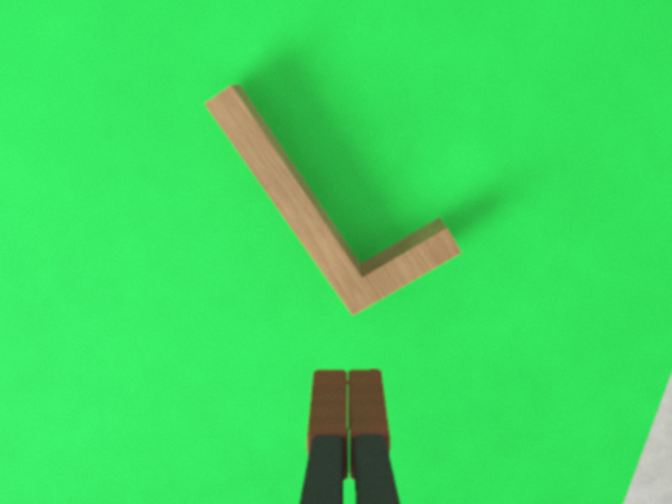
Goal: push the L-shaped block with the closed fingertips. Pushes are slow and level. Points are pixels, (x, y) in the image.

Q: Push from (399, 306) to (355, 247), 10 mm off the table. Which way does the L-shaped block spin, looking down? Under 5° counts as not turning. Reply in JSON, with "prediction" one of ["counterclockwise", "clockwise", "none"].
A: {"prediction": "none"}
